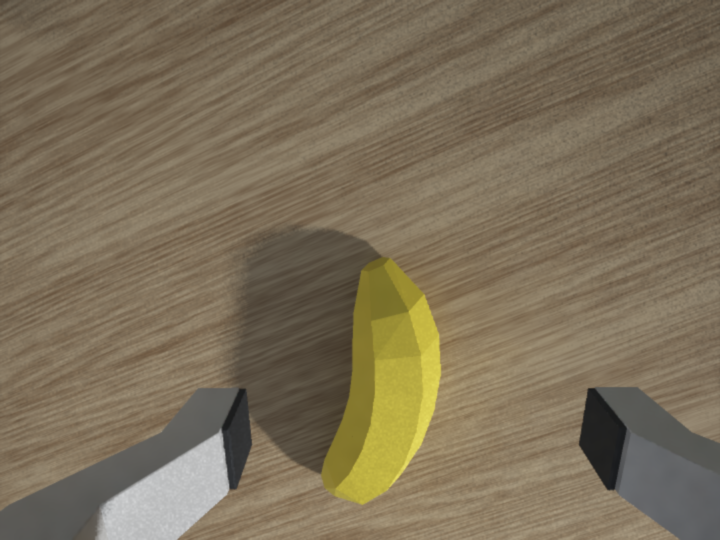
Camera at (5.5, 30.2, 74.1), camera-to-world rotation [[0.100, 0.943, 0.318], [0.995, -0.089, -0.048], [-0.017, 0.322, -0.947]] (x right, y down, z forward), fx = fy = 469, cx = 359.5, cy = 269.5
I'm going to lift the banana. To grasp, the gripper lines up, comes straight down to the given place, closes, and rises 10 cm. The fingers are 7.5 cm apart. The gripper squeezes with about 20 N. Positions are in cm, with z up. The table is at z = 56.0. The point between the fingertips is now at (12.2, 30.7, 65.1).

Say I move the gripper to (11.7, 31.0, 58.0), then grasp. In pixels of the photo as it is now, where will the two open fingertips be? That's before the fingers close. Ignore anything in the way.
(302, 286) and (507, 285)

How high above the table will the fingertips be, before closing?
2.0 cm

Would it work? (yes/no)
no

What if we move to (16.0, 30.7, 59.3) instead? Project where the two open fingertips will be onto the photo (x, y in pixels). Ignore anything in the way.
(305, 406) and (508, 406)

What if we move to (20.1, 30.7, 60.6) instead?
(315, 520) and (518, 521)
